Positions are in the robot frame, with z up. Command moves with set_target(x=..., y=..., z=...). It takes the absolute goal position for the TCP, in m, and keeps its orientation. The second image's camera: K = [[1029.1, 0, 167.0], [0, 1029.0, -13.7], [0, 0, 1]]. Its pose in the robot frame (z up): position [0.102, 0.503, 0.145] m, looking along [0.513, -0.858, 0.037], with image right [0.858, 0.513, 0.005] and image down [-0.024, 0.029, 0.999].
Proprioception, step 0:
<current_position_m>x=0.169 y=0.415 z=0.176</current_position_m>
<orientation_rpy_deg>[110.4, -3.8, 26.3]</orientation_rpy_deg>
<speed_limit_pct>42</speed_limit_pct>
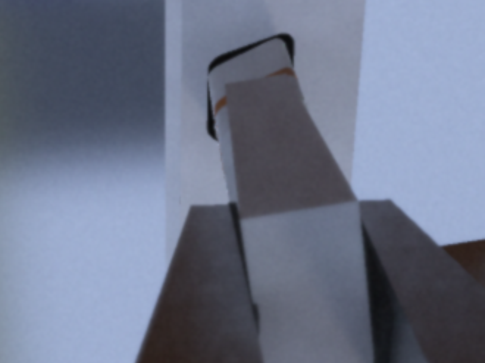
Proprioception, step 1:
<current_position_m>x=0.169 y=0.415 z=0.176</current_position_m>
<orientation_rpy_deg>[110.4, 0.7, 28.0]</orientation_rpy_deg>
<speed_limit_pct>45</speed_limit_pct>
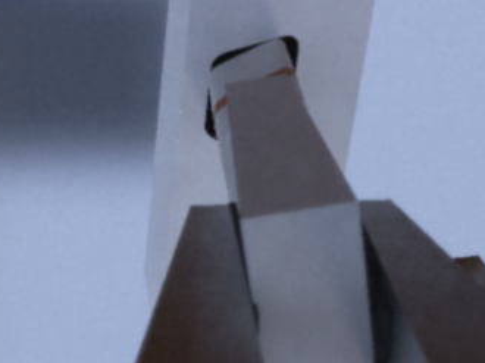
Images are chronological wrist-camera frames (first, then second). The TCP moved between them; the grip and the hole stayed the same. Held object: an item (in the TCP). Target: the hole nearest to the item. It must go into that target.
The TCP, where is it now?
x=0.169 y=0.415 z=0.176
